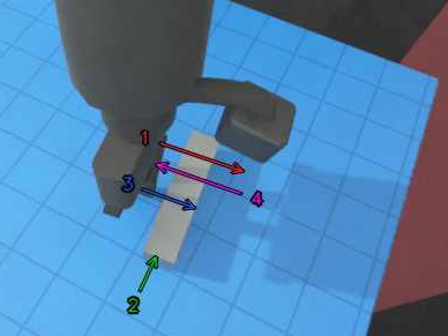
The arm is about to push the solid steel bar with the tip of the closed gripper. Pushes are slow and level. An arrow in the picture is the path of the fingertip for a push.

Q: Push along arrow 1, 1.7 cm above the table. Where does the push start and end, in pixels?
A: From (160, 143) to (242, 171)

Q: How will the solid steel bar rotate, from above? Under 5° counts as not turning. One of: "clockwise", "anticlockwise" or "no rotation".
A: clockwise
